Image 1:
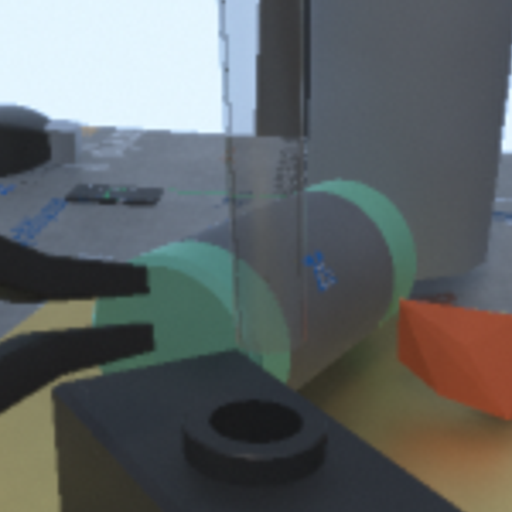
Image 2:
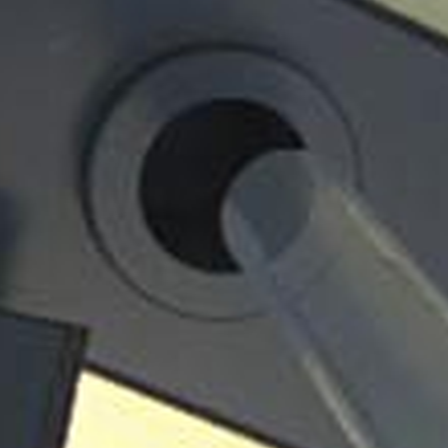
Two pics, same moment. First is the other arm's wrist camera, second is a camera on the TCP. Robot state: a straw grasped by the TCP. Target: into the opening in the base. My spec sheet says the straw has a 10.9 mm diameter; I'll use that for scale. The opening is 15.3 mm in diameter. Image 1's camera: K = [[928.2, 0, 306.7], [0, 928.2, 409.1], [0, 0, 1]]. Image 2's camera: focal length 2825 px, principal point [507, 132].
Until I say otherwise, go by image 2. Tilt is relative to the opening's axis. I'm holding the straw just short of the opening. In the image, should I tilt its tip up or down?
Down
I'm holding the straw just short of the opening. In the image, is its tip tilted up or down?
Up
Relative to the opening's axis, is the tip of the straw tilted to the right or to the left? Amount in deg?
1° right
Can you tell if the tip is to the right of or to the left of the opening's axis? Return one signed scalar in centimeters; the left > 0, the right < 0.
-0.20
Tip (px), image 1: [270, 337]
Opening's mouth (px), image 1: [256, 420]
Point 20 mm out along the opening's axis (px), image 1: [260, 304]
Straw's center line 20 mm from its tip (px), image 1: [266, 212]
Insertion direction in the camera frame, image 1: [-0.06, 0.89, 0.45]
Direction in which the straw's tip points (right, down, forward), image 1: [0.01, 0.85, 0.52]
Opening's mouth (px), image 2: [227, 186]
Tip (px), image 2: [289, 215]
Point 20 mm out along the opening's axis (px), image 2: [279, 230]
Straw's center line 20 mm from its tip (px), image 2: [346, 293]
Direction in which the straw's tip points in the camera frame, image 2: [-0.28, -0.26, 0.92]
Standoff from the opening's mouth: 1.50 cm
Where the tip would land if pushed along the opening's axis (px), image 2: [250, 183]
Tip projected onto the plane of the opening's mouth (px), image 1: [266, 423]
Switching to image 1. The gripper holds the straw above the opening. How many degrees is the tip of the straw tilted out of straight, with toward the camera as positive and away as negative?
-5°
